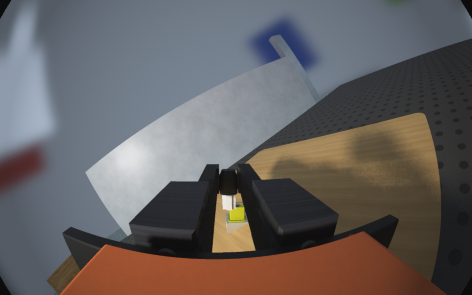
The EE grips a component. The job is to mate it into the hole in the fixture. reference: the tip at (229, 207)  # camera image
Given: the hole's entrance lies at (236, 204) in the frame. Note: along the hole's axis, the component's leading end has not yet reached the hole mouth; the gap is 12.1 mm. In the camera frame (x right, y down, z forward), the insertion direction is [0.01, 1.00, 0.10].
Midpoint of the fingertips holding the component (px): (228, 175)
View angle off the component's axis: 64 degrees
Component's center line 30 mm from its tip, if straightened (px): (228, 177)
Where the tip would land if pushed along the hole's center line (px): (229, 218)
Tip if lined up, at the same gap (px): (236, 194)

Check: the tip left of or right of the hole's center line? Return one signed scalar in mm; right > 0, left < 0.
-7.9

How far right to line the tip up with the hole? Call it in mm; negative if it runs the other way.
7.9

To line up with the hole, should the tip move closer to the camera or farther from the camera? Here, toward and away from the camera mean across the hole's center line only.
Farther

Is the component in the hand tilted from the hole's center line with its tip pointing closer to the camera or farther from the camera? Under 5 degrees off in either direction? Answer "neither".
neither

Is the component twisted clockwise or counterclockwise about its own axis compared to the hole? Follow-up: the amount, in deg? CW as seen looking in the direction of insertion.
Hard to tell from this view: probably between 31 degrees clockwise and 7 degrees counterclockwise. A closer look or another angle would help.
